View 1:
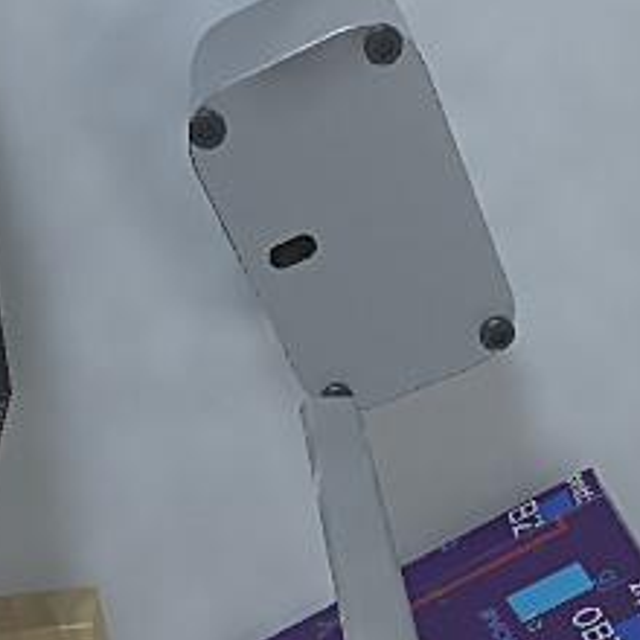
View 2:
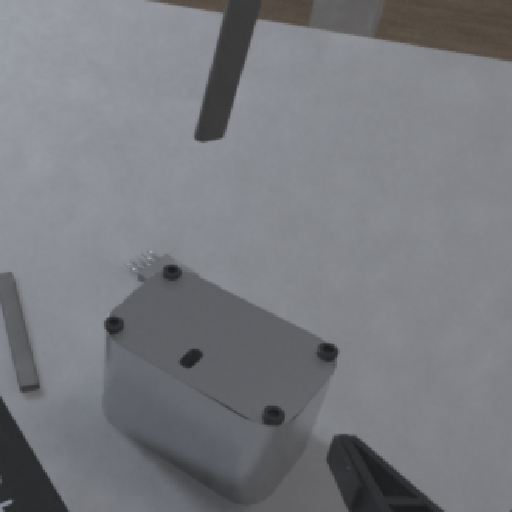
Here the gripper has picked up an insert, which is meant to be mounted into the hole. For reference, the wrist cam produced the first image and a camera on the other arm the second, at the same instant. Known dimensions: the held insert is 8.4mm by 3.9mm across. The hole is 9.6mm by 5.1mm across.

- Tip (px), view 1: [329, 408]
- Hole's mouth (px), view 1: [292, 251]
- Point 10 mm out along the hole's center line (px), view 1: [295, 273]
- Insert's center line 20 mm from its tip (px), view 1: [348, 495]
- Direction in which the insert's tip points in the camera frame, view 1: [-0.05, -0.65, 0.76]
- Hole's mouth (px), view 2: [191, 358]
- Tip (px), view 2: [209, 136]
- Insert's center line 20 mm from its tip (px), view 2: [227, 64]
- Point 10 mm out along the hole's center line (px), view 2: [194, 337]
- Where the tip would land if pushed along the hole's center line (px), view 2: [180, 340]
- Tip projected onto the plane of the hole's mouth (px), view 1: [299, 208]

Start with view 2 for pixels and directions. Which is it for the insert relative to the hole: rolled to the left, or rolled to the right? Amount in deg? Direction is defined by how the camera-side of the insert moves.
27.3° left

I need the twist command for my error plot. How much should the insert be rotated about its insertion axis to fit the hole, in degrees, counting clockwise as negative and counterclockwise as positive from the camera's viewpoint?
27.3°

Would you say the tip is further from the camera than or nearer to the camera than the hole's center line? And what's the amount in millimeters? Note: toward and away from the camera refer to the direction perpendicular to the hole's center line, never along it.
7 mm further

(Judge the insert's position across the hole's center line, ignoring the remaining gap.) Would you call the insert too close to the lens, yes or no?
No

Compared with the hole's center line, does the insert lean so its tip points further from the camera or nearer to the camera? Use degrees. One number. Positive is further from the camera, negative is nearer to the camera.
2.4

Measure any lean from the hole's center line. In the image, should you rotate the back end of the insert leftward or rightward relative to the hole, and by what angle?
Leftward, 5.8°

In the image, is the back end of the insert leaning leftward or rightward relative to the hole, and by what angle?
Rightward, 5.8°
